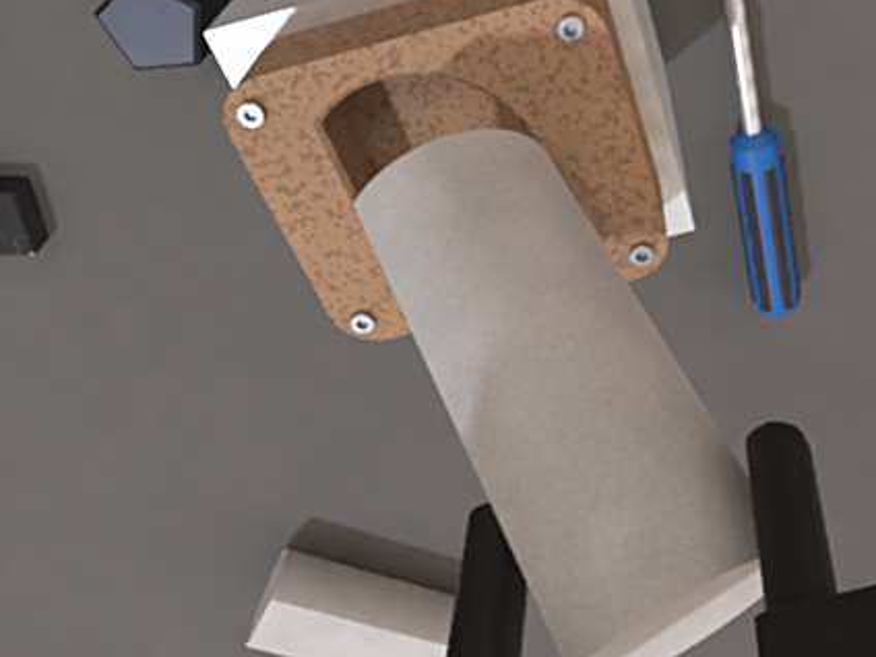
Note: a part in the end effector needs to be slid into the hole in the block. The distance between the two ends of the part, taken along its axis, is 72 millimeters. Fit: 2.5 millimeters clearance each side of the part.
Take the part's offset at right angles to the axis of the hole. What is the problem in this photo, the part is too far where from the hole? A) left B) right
B
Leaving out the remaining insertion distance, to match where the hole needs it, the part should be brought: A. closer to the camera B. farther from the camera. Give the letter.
B
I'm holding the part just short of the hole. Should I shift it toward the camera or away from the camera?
I should shift it away from the camera.
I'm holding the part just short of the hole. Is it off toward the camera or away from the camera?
It's off toward the camera.
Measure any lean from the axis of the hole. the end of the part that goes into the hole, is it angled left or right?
left
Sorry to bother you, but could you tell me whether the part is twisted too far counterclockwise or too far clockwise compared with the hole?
Counterclockwise
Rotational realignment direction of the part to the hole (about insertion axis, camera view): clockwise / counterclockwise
clockwise
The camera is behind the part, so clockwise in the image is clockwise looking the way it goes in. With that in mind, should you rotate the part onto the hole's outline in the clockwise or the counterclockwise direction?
Rotate it in the clockwise direction.
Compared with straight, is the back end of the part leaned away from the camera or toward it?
Away from the camera
